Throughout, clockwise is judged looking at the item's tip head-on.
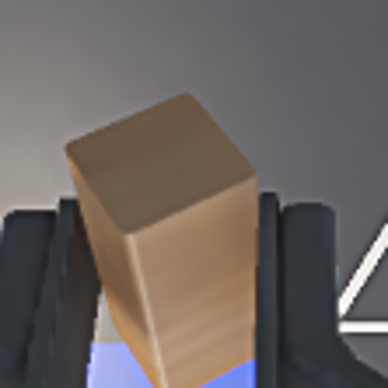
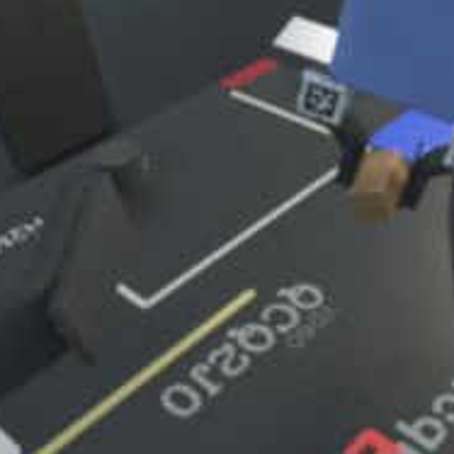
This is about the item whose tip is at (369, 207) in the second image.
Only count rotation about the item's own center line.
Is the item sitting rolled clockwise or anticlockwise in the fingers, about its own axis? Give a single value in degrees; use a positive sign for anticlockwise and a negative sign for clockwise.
32
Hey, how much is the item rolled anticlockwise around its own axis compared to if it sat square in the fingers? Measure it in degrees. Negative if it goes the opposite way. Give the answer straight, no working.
32
